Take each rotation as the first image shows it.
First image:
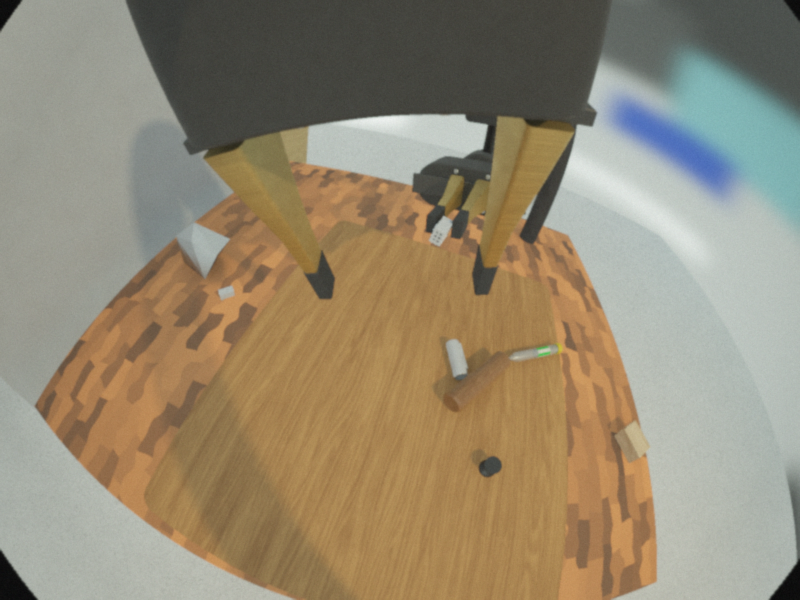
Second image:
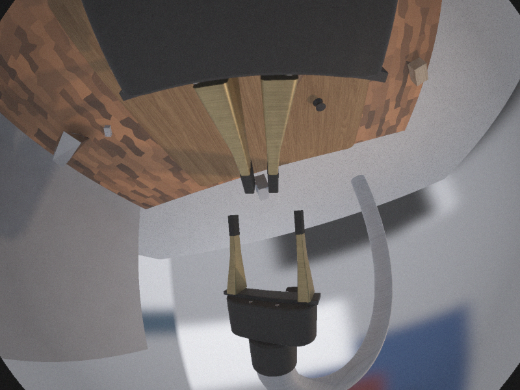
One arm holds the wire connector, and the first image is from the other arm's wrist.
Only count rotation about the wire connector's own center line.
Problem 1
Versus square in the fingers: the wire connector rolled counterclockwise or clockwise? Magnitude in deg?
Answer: 18 degrees clockwise
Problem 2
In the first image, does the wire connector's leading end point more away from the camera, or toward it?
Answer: toward
